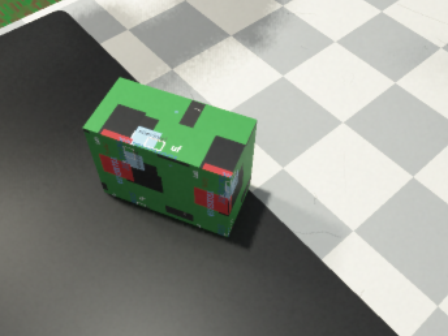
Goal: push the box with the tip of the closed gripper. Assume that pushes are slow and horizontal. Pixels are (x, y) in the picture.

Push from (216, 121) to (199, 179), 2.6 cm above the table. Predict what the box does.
It slides, and turns clockwise by about 40° (seen from above).
